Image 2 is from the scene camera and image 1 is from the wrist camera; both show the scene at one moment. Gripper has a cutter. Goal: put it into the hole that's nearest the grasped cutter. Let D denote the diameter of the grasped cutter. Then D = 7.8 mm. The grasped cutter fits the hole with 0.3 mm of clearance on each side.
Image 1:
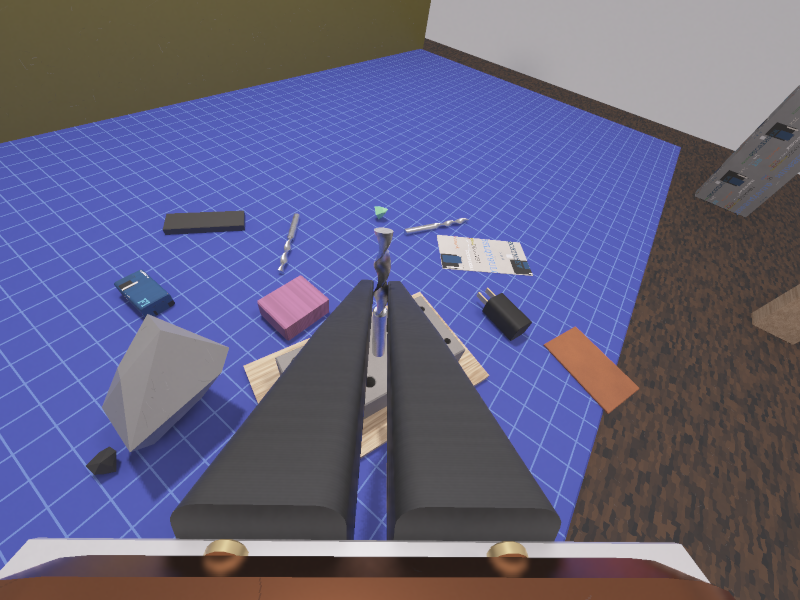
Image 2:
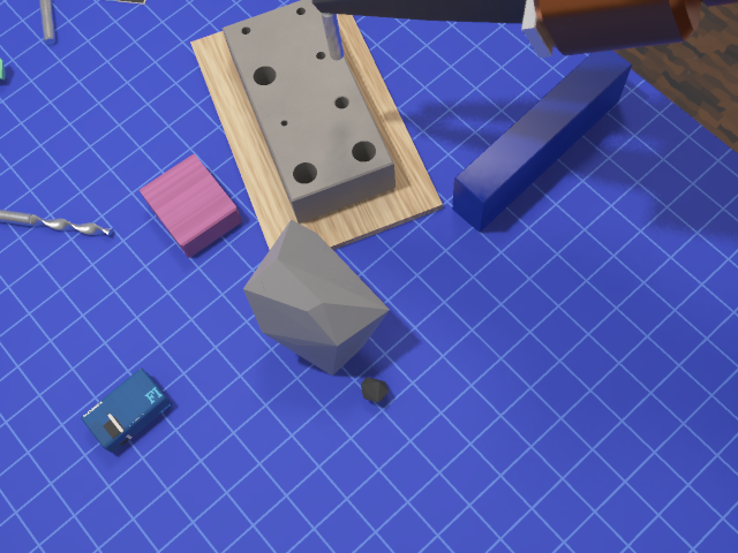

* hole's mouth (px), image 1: (369, 381)
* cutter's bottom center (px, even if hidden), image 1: (378, 352)
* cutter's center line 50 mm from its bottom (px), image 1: (380, 300)
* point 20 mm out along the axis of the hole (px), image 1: (372, 369)
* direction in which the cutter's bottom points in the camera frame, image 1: [-0.06, 0.64, 0.77]
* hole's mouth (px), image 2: (341, 102)
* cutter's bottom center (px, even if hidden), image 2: (337, 54)
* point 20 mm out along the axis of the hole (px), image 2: (338, 82)
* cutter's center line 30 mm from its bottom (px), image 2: (330, 23)
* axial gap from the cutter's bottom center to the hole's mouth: 44.3 mm
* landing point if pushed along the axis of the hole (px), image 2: (343, 100)
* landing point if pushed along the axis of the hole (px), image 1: (372, 383)
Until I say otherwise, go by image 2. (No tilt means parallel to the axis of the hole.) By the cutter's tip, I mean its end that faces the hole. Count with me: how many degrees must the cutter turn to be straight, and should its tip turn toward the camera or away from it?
4 degrees, toward the camera.
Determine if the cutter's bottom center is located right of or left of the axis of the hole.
right
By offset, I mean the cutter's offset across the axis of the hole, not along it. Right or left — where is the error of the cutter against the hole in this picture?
Right
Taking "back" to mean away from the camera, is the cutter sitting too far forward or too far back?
too far back
